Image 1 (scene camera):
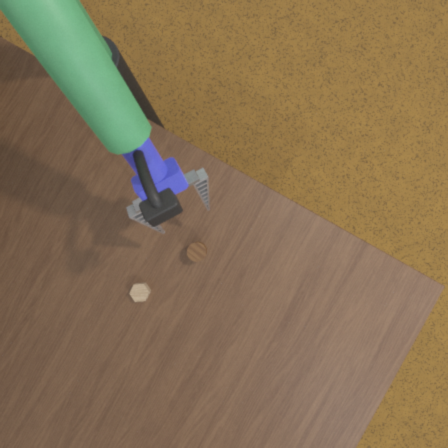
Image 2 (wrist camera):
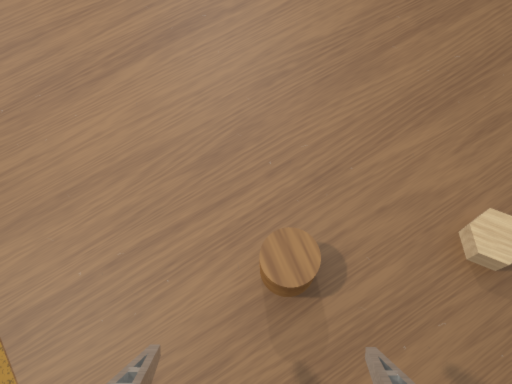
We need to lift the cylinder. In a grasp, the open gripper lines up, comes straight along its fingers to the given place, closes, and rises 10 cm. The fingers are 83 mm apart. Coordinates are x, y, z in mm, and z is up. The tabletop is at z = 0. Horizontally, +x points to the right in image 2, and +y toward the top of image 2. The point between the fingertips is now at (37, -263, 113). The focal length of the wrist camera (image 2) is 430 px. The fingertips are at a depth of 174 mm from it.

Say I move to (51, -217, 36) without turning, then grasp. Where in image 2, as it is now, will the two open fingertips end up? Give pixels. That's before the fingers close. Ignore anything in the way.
(217, 275) and (353, 276)

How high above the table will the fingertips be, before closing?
36 mm

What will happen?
It slips out of the fingers as they lift.
